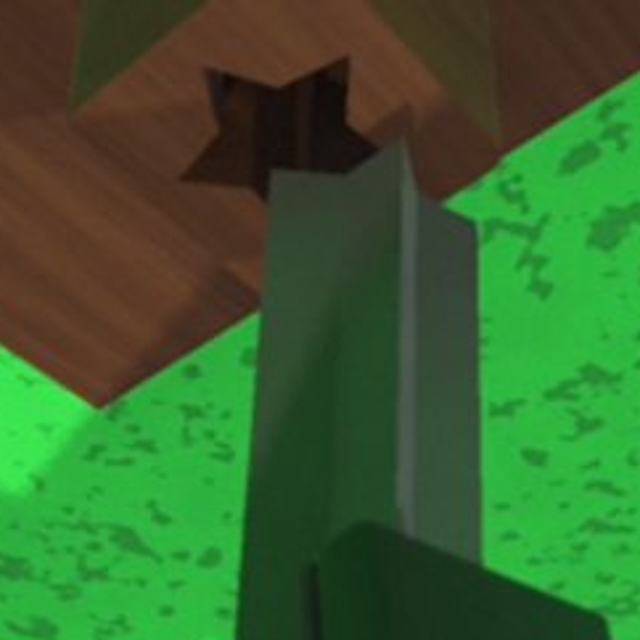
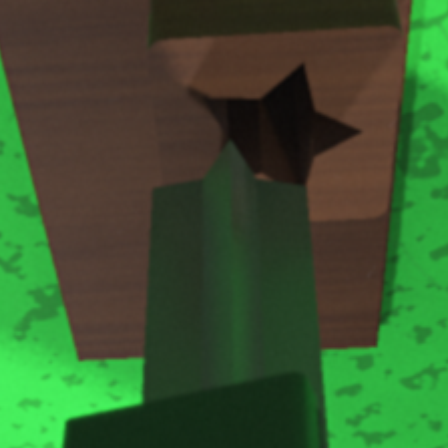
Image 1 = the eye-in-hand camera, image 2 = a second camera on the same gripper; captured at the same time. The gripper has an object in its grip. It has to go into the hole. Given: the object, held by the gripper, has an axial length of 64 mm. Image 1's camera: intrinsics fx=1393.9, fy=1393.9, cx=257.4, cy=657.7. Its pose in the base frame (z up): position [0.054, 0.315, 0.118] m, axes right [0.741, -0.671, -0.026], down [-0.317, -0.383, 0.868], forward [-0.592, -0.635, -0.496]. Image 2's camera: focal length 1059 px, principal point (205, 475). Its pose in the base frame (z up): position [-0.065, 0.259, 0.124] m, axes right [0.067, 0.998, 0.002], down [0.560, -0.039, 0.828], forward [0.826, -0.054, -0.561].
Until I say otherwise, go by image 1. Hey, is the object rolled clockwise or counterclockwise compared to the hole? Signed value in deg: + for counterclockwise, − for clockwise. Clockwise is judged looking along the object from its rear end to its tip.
+15
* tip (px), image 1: (364, 217)
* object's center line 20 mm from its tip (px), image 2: (231, 345)
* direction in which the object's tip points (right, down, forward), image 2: [0.00, -0.80, 0.60]

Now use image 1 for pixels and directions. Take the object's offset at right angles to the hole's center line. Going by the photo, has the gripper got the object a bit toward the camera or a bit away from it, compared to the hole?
A bit away from the camera, 1.6 mm.

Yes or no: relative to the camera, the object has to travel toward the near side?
Yes
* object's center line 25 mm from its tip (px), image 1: (354, 500)
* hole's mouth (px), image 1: (284, 143)
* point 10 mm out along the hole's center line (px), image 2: (279, 202)
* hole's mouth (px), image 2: (275, 136)
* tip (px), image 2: (229, 205)
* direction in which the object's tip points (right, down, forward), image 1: [0.06, -0.88, 0.47]
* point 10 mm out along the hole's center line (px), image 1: (282, 240)

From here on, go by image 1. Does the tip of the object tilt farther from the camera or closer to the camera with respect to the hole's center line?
closer

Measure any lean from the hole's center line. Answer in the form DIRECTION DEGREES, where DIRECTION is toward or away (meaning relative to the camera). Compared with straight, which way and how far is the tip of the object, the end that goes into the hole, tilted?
toward 2
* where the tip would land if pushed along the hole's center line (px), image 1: (363, 160)
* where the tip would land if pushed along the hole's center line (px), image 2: (228, 166)

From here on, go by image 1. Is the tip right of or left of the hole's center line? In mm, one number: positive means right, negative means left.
+5.9

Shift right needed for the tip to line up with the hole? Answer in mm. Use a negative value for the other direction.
-5.9

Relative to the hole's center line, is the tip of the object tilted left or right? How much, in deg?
right, 2°

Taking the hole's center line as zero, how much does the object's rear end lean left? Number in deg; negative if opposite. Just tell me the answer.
+2
